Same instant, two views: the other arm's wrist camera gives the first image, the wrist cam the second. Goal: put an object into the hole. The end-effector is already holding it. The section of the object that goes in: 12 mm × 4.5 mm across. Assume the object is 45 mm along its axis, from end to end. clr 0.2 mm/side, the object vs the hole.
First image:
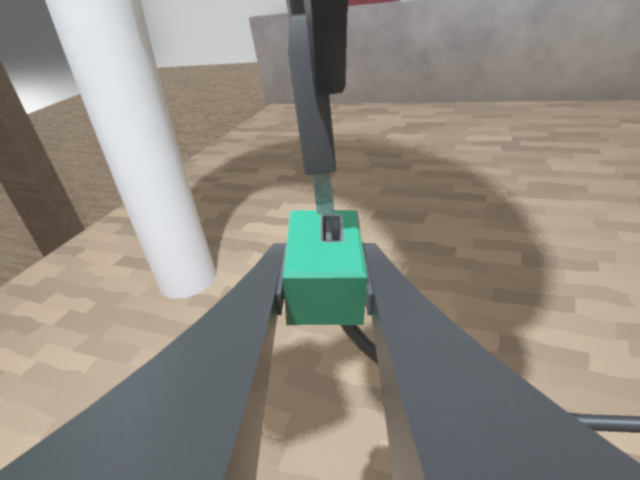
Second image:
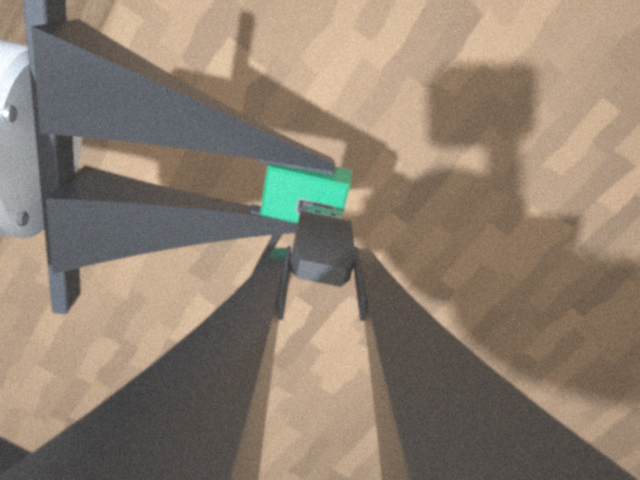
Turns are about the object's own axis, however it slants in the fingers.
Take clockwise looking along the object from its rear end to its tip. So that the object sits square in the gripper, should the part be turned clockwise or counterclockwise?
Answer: Counterclockwise
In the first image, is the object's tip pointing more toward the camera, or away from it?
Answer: Away
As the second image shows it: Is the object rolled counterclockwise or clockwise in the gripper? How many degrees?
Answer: 11° clockwise
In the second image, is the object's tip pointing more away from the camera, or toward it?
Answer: Away
